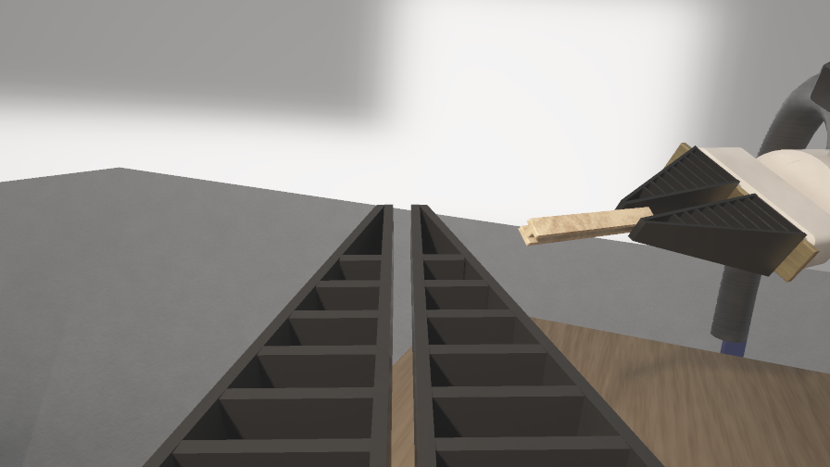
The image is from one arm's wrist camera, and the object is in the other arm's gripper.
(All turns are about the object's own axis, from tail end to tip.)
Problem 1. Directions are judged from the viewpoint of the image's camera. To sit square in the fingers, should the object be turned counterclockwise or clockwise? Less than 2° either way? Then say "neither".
Counterclockwise

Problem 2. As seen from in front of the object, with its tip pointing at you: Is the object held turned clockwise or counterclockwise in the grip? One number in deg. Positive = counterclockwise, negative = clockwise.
-17

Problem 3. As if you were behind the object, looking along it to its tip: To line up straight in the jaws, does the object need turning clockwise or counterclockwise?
Clockwise

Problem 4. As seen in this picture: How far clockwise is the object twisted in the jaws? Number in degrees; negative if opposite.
17
